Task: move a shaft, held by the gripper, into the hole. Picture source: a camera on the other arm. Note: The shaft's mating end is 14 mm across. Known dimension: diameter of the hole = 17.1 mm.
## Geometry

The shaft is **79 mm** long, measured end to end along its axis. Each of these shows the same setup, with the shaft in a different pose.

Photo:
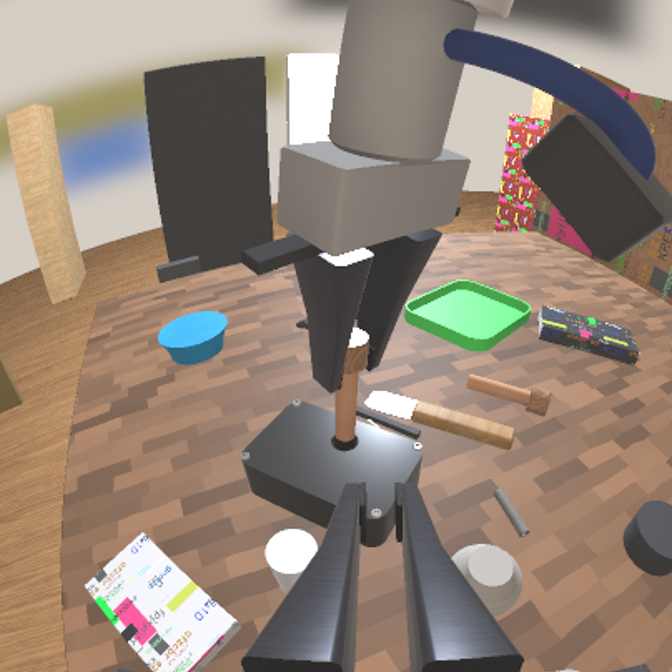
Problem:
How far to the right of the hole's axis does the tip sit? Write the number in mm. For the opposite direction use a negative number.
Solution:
+0.4
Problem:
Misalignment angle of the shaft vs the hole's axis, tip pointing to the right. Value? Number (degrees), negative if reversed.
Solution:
-3
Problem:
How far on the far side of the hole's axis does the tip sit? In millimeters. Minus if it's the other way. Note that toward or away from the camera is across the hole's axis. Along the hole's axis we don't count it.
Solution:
+1.8
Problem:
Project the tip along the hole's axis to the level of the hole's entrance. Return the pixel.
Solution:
(345,439)

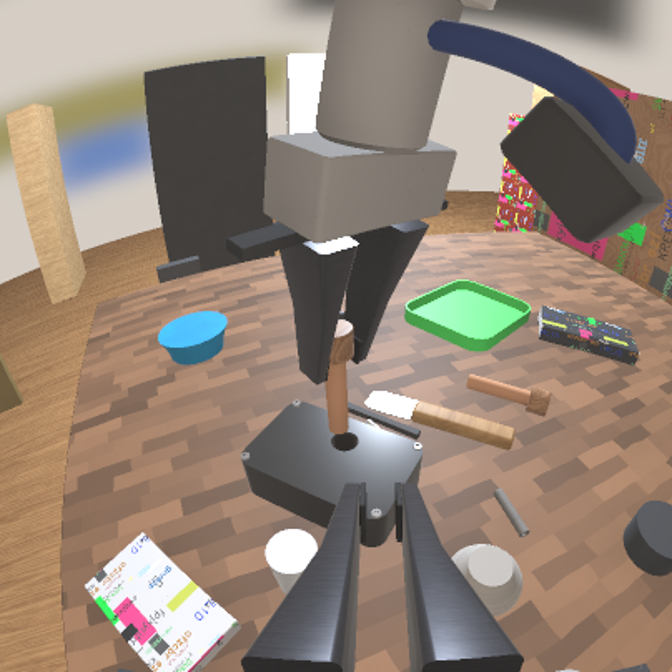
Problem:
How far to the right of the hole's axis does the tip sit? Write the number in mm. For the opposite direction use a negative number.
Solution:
-3.7
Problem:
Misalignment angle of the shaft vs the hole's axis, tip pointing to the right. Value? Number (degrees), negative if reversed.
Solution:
+1
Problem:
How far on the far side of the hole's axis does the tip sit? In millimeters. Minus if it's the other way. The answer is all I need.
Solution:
+5.0
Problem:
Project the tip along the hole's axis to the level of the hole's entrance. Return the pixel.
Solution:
(339,436)

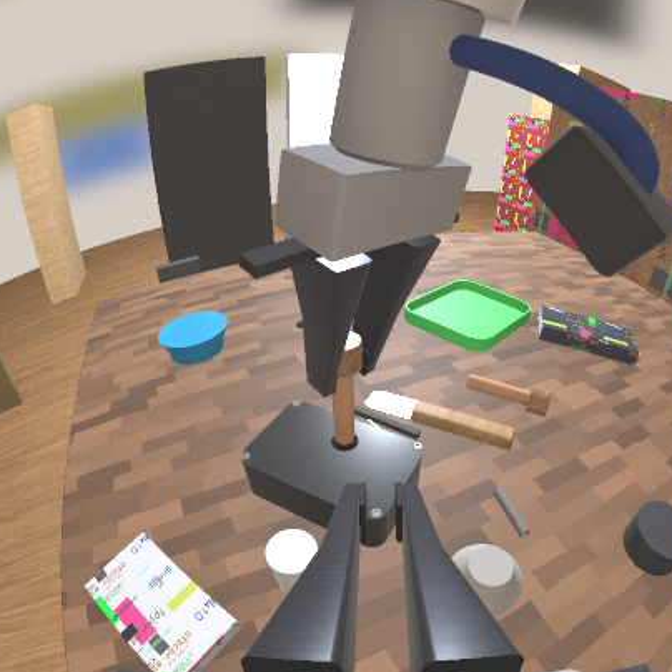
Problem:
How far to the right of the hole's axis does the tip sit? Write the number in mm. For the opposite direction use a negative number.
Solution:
0.0
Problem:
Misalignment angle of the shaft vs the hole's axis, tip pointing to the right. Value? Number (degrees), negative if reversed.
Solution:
0
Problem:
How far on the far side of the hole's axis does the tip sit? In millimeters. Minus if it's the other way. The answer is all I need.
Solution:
0.0
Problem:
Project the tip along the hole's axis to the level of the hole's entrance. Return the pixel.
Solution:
(344,441)

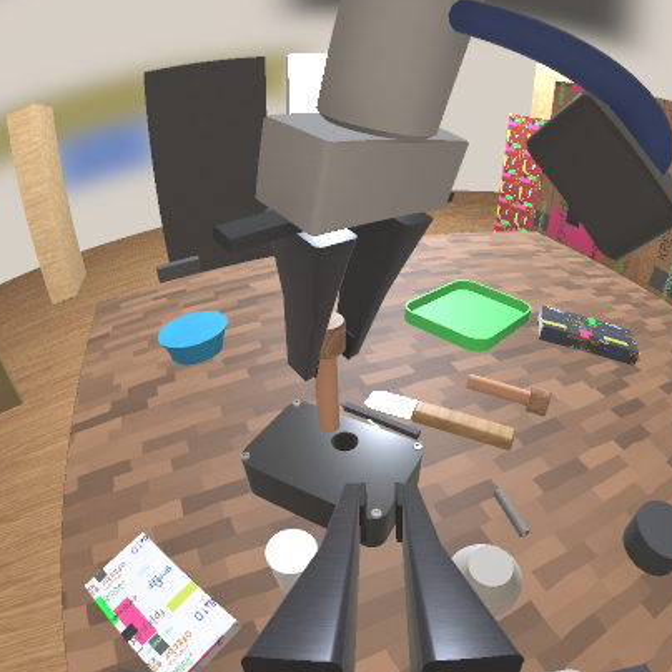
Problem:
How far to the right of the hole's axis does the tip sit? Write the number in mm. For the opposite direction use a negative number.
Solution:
-9.9
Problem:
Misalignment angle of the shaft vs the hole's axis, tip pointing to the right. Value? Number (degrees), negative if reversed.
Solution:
0
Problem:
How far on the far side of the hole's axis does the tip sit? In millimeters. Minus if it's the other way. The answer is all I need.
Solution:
-3.4
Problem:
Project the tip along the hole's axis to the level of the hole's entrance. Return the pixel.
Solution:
(330,445)

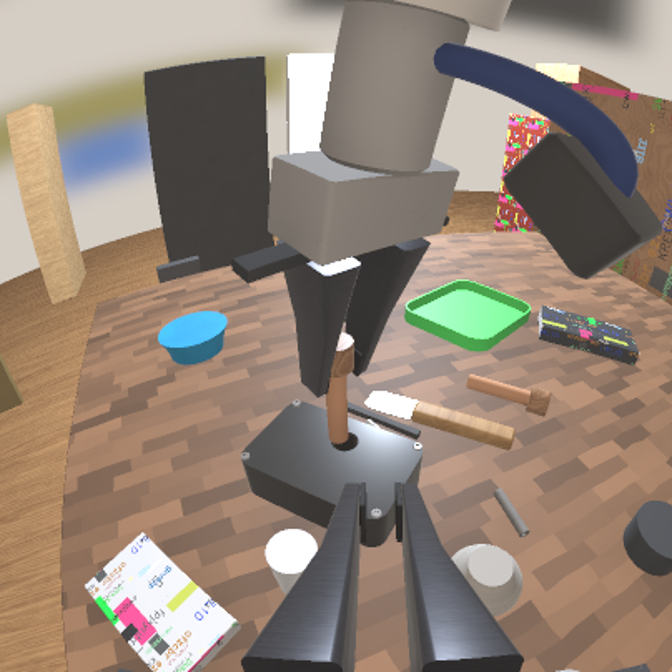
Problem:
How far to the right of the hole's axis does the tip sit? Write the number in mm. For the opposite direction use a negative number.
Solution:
-4.3
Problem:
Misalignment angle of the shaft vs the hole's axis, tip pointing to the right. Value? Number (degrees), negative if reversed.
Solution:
0
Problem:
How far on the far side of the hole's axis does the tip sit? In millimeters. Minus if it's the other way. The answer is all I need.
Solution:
+4.8
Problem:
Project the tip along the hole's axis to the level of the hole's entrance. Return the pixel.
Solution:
(338,436)

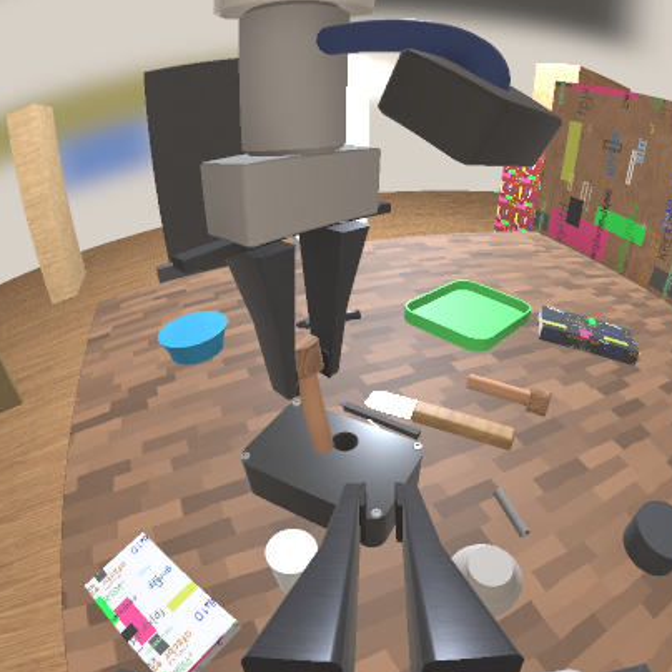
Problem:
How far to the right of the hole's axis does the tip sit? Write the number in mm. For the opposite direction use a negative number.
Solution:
-14.9
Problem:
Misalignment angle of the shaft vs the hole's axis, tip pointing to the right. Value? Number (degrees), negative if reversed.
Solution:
+8
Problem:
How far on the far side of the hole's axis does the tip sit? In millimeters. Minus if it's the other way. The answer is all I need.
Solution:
-5.8
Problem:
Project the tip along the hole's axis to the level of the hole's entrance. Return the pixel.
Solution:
(324,448)

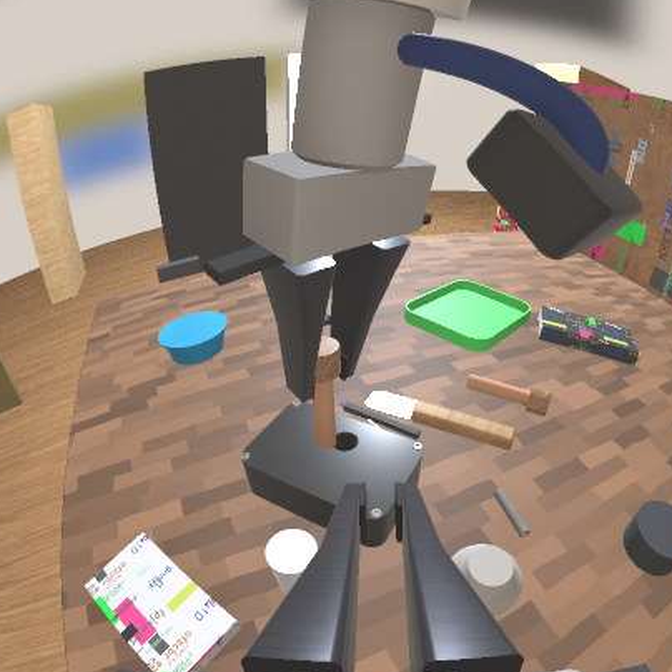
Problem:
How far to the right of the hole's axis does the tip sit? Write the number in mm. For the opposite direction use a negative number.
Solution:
-12.9
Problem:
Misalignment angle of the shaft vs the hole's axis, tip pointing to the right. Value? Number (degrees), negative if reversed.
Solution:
0
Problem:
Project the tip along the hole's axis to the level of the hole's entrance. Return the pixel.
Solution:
(326,441)

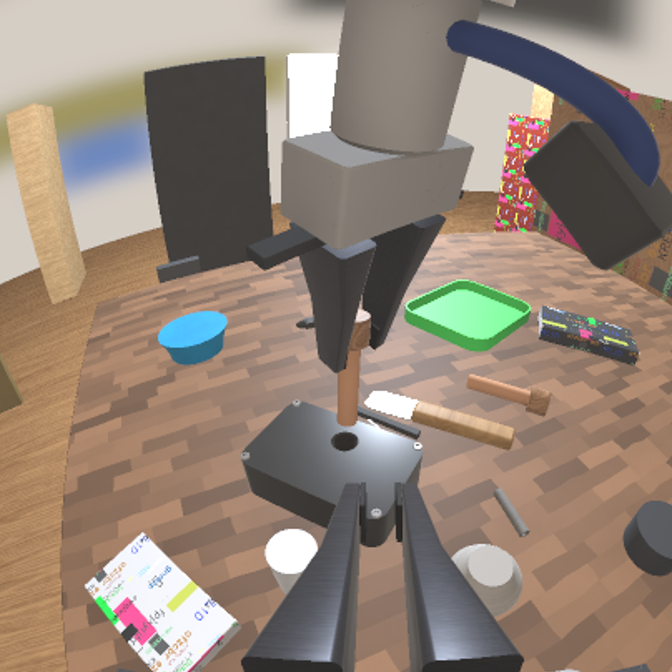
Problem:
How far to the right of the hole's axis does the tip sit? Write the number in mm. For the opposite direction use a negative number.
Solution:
+2.2
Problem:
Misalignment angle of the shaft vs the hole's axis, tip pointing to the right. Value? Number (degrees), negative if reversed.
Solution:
-3
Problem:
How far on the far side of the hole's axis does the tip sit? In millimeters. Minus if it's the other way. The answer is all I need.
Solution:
+7.6
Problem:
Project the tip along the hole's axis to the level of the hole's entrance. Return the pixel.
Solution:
(347,433)
